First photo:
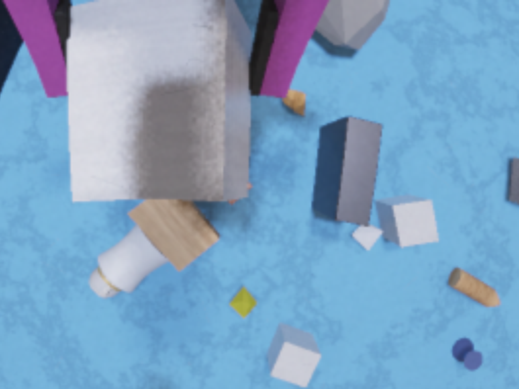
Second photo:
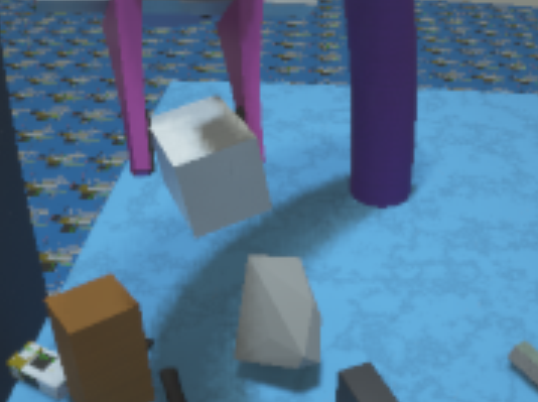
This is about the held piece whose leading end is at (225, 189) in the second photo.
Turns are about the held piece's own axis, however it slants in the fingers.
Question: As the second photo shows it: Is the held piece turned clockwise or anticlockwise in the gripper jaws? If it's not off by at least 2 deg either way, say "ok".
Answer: anticlockwise
